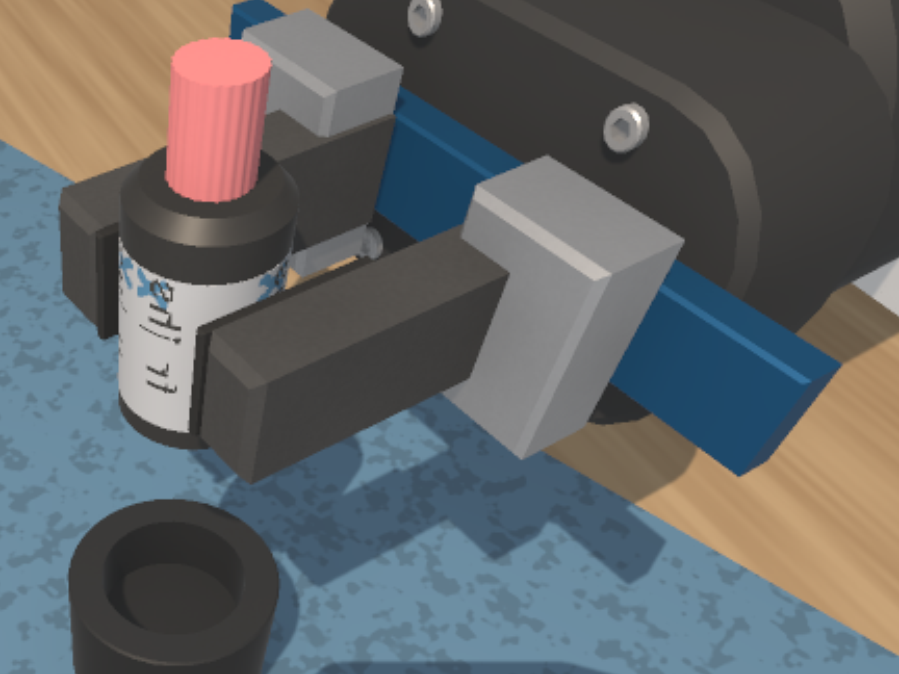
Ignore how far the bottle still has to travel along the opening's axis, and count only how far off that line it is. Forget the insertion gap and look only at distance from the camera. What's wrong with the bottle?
Too far from the camera.
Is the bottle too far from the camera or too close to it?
Too far from the camera, by 1.9 mm.
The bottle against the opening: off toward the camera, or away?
away
